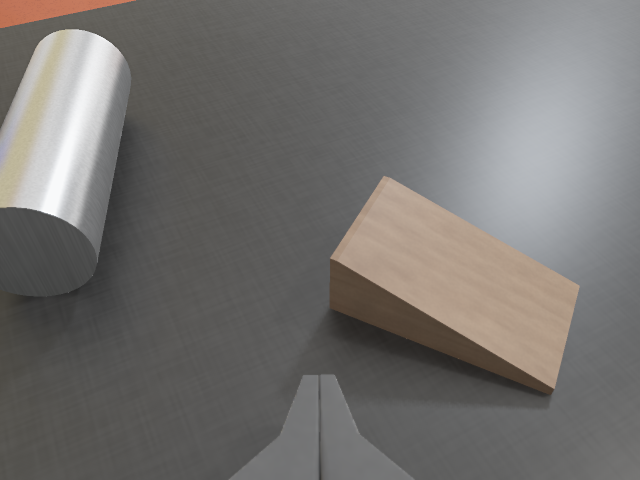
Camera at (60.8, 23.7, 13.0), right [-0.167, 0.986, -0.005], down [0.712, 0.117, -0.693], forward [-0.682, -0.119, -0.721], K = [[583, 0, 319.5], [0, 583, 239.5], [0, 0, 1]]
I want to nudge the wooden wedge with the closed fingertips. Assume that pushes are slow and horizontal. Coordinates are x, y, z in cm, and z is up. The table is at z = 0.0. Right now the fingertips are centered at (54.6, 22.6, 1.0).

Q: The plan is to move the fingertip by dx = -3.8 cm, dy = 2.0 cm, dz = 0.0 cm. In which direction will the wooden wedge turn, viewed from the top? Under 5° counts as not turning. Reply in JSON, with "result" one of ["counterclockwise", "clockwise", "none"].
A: {"result": "none"}

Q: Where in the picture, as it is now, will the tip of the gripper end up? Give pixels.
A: (416, 289)

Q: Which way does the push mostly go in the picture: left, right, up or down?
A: up

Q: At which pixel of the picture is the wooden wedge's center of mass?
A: (431, 274)

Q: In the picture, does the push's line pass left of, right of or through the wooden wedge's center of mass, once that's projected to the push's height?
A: Through it
